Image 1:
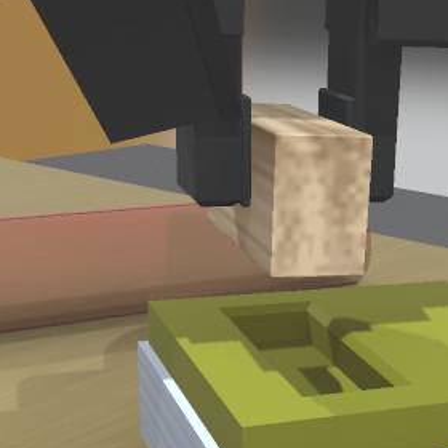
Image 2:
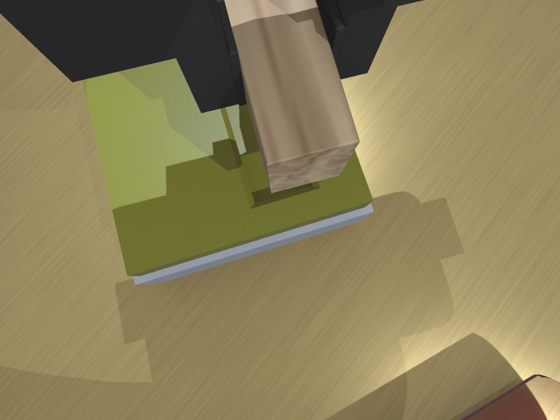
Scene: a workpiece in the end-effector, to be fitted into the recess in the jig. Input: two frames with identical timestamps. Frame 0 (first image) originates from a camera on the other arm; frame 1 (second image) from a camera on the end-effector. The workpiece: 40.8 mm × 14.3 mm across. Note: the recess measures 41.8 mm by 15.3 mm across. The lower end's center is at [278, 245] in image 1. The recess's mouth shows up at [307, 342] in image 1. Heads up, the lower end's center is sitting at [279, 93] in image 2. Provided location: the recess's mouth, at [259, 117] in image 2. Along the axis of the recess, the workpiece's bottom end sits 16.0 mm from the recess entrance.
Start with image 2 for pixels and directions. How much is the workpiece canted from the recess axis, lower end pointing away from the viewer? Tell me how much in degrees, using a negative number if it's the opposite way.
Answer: 1.3

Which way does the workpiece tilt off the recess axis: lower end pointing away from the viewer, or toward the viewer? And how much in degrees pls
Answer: 1.3° away

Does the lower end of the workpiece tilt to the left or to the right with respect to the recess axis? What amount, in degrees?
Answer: 1.3° right

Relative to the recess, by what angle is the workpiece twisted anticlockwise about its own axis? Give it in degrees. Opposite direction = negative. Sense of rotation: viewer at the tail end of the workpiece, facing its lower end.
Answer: -2.5

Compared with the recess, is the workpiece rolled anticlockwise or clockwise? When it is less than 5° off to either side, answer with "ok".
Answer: ok

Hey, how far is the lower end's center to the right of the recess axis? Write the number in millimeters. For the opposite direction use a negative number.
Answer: 5

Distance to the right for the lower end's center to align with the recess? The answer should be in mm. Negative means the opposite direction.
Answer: -5

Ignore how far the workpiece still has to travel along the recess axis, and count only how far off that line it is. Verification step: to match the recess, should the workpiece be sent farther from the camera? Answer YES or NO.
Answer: YES

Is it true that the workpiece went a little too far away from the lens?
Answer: No

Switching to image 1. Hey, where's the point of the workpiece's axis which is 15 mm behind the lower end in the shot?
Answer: [282, 151]

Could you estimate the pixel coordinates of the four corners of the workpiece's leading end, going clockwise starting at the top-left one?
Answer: [207, 219], [284, 219], [363, 276], [270, 278]

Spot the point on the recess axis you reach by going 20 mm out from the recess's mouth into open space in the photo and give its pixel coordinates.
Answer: [310, 224]

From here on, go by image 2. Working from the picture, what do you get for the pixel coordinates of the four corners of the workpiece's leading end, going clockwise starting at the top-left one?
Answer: [224, 18], [287, 2], [339, 175], [271, 193]

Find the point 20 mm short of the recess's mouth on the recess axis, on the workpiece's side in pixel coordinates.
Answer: [255, 73]

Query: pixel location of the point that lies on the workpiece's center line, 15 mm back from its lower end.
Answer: [278, 51]

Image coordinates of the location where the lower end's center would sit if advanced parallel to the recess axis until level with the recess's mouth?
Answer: [279, 125]

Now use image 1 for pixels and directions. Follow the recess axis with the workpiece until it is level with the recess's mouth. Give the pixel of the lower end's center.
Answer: [276, 338]

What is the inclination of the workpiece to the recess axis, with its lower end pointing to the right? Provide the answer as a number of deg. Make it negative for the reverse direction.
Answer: -1.1
